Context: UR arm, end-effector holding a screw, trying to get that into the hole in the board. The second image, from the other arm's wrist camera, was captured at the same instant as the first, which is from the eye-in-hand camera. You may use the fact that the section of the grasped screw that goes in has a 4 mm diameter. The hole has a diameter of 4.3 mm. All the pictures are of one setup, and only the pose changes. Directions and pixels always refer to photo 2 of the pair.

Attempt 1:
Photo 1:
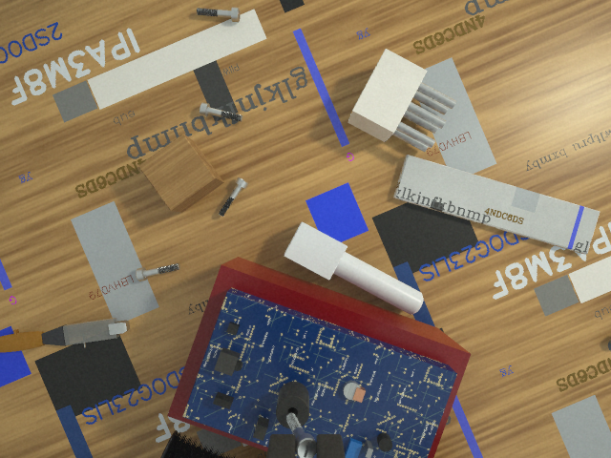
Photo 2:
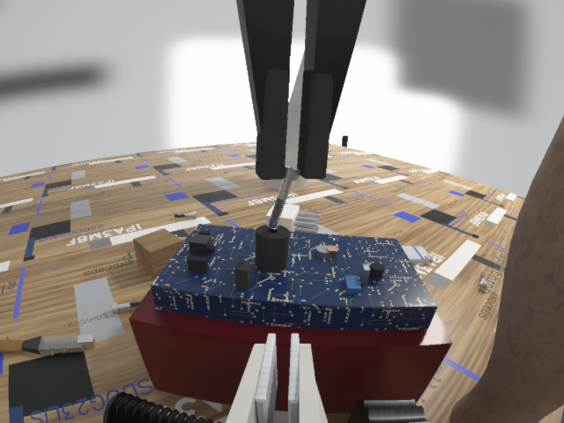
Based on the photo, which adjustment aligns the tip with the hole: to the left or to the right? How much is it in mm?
0.3 mm right
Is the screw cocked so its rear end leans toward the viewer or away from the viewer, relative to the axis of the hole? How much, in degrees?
4 deg away
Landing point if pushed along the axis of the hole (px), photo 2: (271, 231)

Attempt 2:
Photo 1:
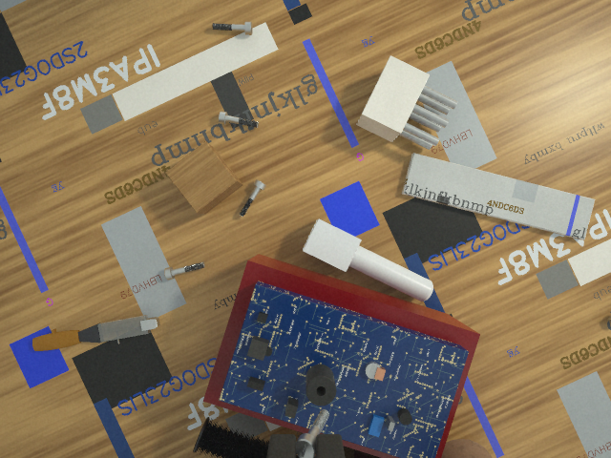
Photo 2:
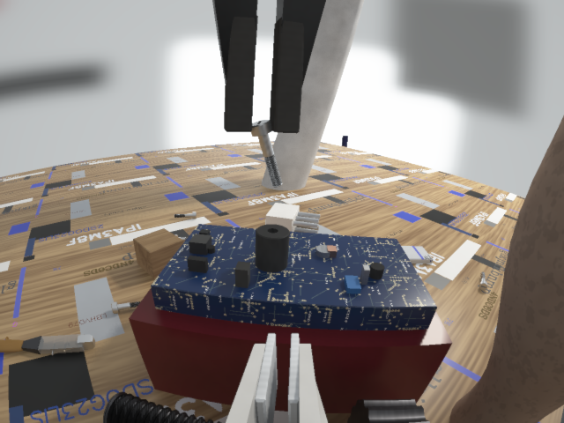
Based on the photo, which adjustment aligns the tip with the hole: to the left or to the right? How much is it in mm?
0.9 mm left
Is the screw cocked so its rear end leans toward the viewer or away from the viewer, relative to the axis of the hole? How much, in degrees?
9 deg toward
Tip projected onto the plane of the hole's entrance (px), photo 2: (275, 231)

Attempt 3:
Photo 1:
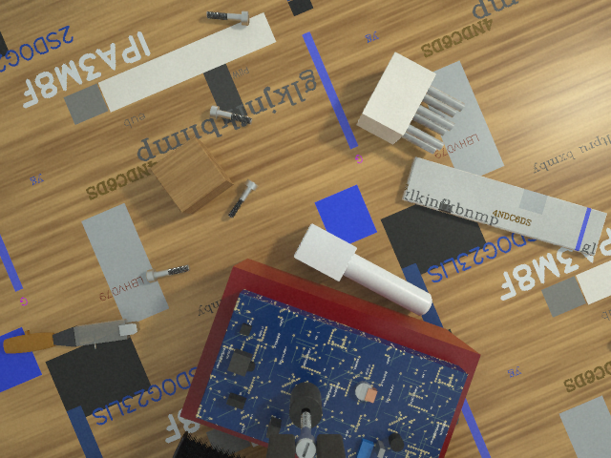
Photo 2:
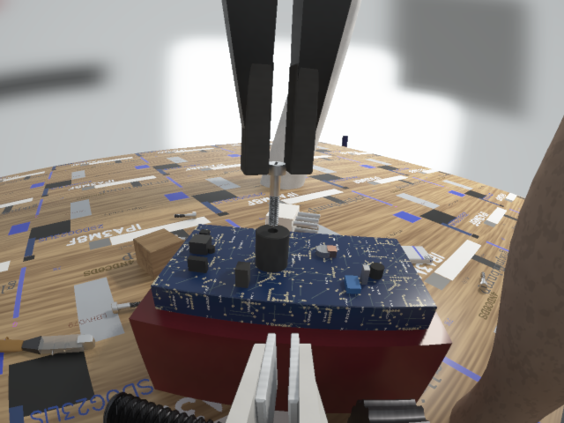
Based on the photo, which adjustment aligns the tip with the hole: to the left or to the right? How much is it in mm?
0.1 mm left
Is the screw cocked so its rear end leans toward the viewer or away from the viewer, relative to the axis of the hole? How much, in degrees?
0 deg
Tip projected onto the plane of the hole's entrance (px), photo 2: (272, 230)

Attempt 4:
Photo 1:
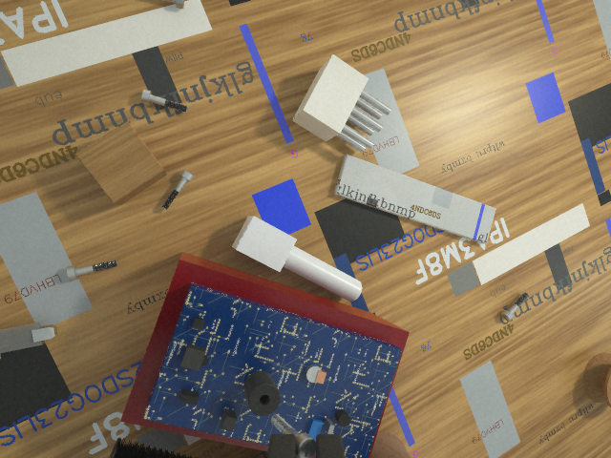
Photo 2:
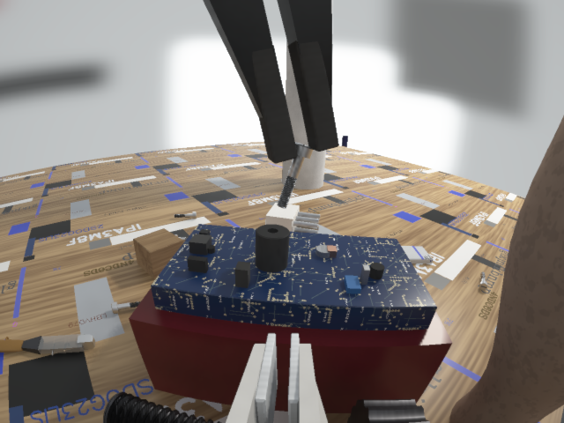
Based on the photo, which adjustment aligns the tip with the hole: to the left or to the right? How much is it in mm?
2.9 mm left
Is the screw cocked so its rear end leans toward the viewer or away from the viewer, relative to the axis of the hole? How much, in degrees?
4 deg away
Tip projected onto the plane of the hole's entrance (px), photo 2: (280, 233)

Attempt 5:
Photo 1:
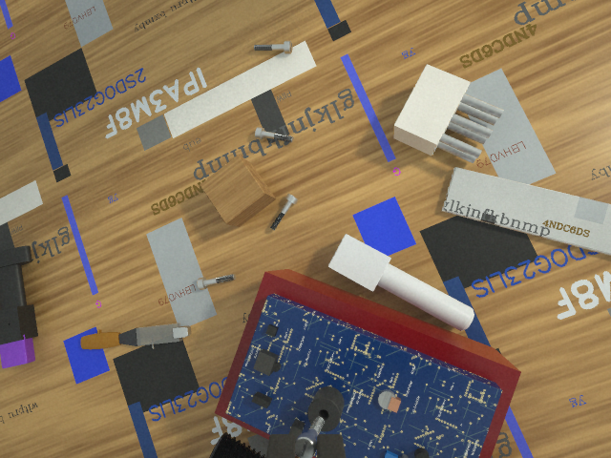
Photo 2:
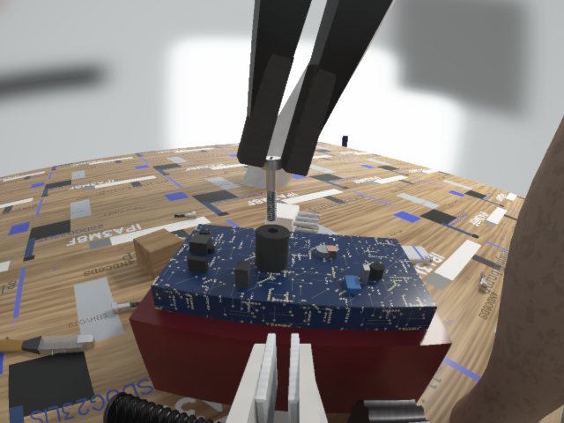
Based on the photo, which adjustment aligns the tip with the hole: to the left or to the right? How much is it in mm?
0.7 mm right
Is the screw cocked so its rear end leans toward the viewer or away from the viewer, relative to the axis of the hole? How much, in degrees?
1 deg toward
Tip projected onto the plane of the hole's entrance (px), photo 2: (271, 231)
